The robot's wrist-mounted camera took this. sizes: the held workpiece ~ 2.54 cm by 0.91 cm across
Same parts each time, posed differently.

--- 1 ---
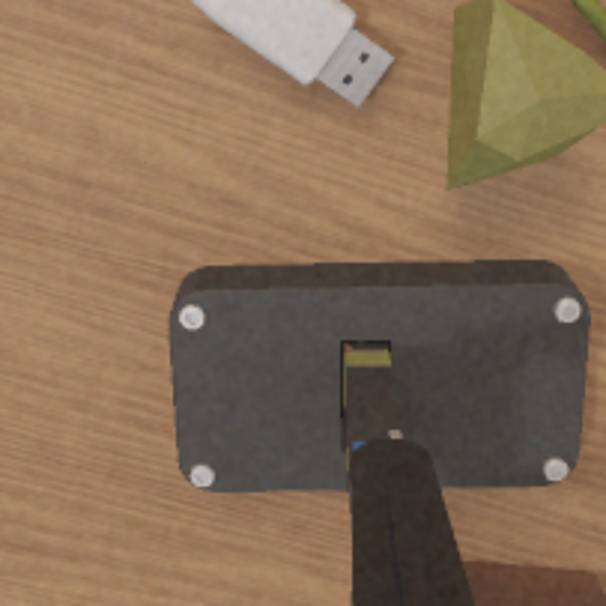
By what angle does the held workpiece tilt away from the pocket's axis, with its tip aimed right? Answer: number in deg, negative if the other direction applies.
0

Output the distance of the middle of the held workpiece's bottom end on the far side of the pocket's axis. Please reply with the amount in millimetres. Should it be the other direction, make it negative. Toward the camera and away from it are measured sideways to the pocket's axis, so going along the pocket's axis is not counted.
0.0

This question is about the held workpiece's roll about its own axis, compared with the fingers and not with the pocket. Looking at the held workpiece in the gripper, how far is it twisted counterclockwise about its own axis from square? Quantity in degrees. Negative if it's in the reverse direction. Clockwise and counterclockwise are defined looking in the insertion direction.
0
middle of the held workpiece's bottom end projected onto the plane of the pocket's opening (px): (365, 397)

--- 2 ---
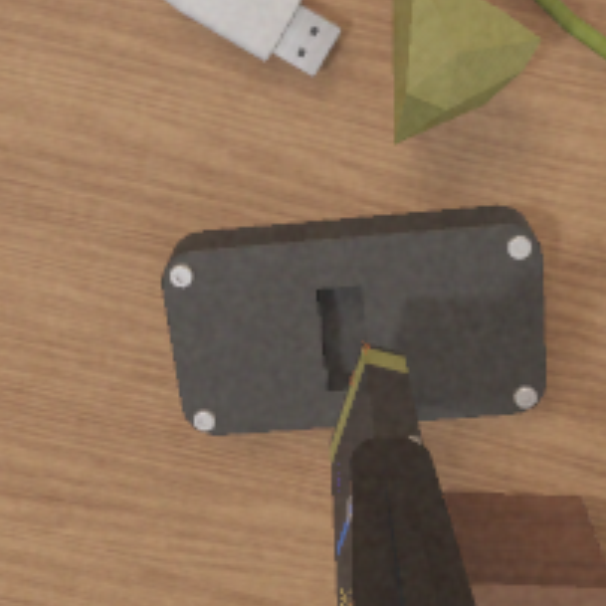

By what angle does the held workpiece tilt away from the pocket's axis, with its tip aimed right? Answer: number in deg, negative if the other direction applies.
-2

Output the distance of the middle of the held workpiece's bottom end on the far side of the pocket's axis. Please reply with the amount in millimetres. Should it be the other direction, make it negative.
+2.5

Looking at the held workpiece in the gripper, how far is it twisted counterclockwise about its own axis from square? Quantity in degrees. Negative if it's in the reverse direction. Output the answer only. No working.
-17
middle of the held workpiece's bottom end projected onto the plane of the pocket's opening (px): (364, 348)

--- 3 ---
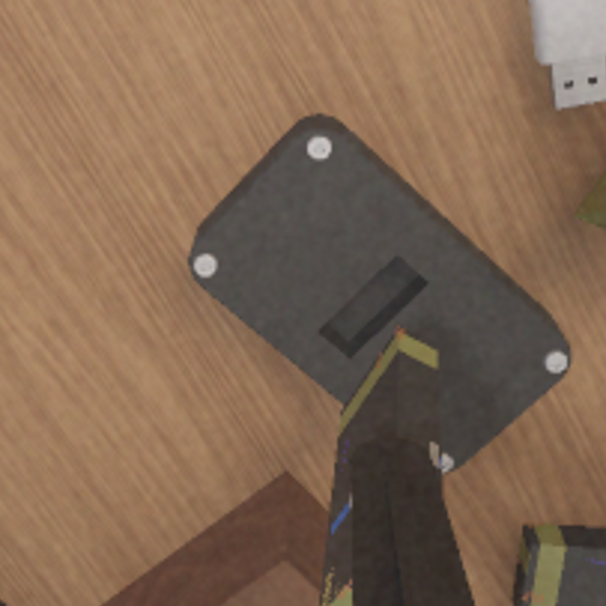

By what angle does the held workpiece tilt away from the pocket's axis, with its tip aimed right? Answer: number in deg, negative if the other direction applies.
+7

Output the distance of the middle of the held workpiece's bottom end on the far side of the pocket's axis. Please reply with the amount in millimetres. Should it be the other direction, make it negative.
+5.2

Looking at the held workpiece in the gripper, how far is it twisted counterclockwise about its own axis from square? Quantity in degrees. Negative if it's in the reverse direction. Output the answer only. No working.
-29
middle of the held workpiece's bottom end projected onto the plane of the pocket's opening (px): (379, 326)

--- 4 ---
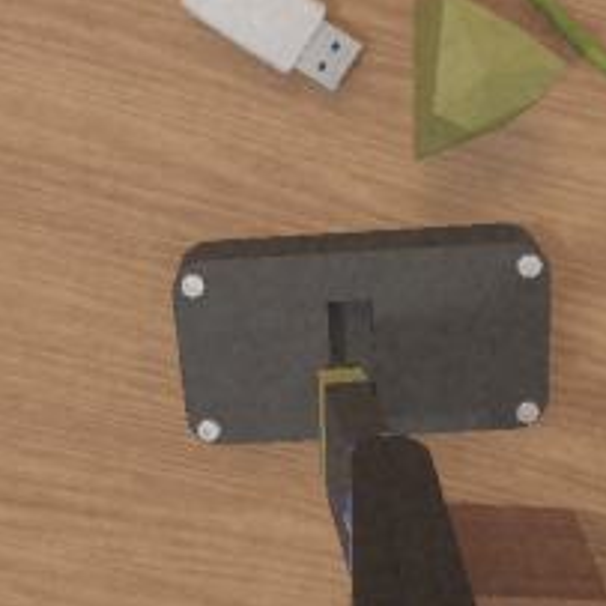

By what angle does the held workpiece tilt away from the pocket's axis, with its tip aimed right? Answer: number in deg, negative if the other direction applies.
-8

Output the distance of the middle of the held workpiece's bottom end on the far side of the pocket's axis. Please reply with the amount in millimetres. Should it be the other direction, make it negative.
+3.1

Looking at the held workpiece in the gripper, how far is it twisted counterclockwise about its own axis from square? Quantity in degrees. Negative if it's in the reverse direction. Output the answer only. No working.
0
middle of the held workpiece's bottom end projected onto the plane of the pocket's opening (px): (335, 365)

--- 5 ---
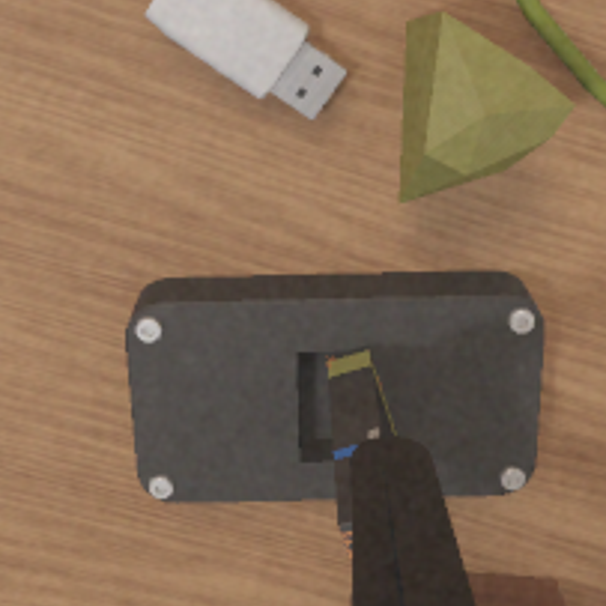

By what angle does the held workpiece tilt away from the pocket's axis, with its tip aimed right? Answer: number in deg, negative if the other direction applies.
0

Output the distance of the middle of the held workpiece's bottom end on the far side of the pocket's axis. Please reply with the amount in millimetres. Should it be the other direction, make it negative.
-0.9

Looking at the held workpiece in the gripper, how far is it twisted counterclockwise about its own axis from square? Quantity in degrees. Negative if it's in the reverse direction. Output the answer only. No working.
+17
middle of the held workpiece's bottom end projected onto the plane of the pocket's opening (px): (364, 400)
